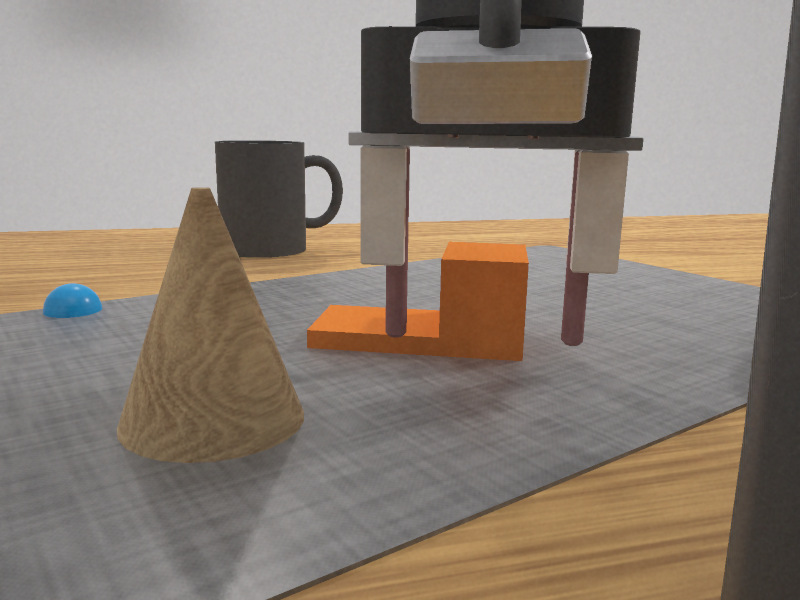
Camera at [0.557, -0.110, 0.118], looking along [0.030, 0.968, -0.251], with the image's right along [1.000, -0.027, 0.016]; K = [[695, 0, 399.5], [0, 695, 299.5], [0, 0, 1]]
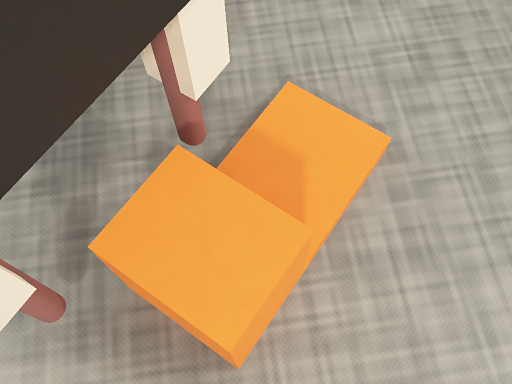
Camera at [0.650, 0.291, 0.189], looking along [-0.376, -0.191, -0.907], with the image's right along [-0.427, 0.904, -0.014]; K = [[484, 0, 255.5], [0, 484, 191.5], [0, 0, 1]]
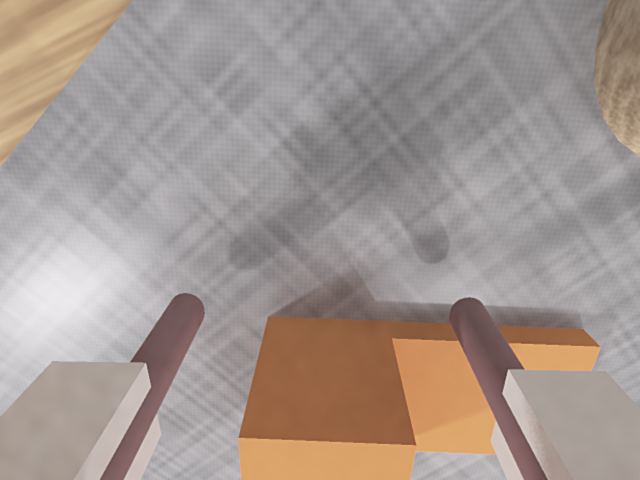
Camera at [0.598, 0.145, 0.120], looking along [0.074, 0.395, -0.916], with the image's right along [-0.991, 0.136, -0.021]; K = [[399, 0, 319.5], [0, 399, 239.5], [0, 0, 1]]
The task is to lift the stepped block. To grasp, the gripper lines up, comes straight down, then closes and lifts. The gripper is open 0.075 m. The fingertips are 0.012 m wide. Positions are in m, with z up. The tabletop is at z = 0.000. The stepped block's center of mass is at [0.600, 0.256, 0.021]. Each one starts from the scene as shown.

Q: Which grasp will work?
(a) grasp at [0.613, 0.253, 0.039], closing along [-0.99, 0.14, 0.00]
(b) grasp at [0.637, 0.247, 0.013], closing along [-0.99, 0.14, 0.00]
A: (a)

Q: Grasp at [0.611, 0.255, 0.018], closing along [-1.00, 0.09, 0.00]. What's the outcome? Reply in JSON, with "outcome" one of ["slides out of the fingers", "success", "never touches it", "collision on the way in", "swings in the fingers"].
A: {"outcome": "success"}

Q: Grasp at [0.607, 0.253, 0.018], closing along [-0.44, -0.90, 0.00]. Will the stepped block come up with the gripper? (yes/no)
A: yes

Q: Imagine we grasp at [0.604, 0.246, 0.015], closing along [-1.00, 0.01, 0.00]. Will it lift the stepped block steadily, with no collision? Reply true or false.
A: true

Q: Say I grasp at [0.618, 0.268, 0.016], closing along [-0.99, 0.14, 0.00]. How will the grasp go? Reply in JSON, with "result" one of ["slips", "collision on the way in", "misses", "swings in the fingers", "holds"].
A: {"result": "holds"}

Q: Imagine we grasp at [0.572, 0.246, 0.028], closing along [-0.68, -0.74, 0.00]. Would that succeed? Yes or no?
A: No

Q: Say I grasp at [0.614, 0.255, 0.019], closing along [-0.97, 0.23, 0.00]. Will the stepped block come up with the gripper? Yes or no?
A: Yes
